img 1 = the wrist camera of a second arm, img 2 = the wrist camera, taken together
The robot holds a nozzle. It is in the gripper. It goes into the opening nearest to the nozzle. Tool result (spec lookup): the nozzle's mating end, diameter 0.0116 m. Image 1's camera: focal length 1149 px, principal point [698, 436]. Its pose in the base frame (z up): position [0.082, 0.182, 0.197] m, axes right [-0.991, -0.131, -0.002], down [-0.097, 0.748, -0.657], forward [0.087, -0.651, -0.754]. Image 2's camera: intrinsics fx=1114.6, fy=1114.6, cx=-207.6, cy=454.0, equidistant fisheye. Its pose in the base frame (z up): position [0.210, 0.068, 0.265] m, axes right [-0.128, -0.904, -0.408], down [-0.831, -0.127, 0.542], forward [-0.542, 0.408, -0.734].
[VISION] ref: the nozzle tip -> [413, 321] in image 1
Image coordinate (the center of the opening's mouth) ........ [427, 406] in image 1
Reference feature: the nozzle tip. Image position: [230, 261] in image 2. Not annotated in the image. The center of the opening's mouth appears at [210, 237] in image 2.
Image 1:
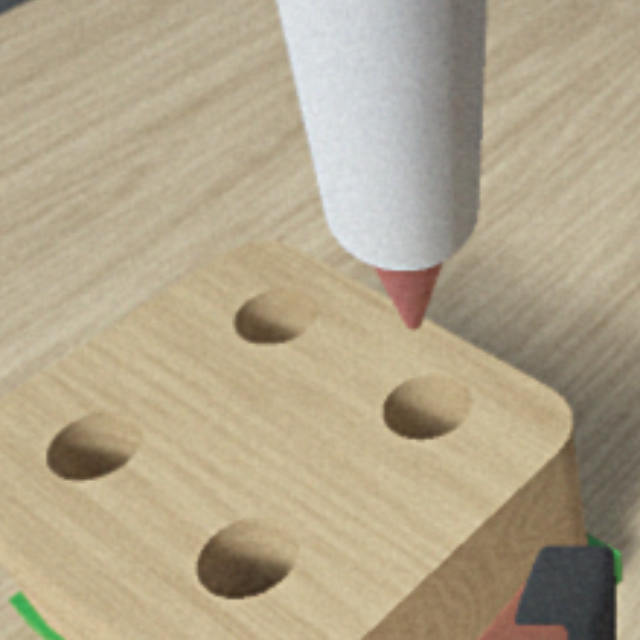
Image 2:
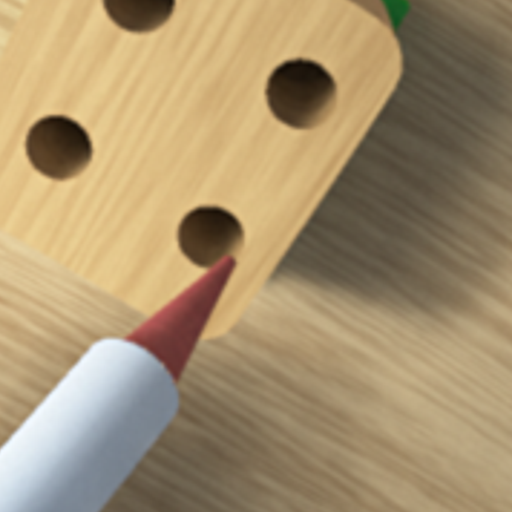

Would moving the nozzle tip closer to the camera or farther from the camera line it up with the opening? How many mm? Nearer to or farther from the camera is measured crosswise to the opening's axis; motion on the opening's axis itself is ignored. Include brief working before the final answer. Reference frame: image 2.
Image 2: tip at [230, 261], opening at [210, 237]
Image 1: tip at [413, 321], opening at [427, 406]
Let g be the gap along the axis, d the offset away from image 2's camera, and s the offset to the right in image 2
s ≈ 4.1 mm
In image 2 it looks 3.0 mm out along the axis: 0.39 g + 0.92 d - 0.02 s = 3.0
In image 1 it looks 11.2 mm out along the axis: 0.7 g - 0.41 d + 0.58 s = 11.2
Solving: g = 11.7 mm, d = -1.6 mm
=> farther, 1.6 mm
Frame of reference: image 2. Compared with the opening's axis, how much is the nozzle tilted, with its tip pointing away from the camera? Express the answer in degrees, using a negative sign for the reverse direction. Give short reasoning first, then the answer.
Tip at [230, 261]
50 mm back along its center line: [68, 460]
If it were straight, that would be at [198, 419]
The difference has a component of 93.8 px farther from the camera
At about 6.26 px/mm, that's 93.8 / 6.26 = 15.0 mm
Its tail end leans asin(15.0 / 50) = 17° that way, so its tip points closer to the camera
=> -17
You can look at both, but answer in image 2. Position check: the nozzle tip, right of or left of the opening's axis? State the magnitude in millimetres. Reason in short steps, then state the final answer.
Tip at [230, 261], opening at [210, 237]
Gap along the axis ≈ 11.7 mm
Pushed straight in, it lands at [235, 234]
Its miss has a component of 23.3 px right
Scale that way ≈ 5.68 px/mm
Offset = 23.3 / 5.68 = 4.1 mm
=> right, 4.1 mm
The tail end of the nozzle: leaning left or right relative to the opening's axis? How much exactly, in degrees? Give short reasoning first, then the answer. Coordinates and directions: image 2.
Tip at [230, 261]
50 mm back along its center line: [68, 460]
If it were straight, that would be at [198, 419]
The difference has a component of 120.4 px left
At about 7.44 px/mm, that's 120.4 / 7.44 = 16.2 mm
Its tail end leans asin(16.2 / 50) = 19° that way, so its tip points right
=> left, 19°
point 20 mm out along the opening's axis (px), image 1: [398, 296]
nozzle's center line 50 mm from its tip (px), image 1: [394, 108]
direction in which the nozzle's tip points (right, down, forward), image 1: [-0.20, 0.29, 0.94]
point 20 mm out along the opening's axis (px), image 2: [199, 285]
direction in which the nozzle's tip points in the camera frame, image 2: [0.66, -0.65, 0.38]
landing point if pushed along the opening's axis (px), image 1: [429, 383]
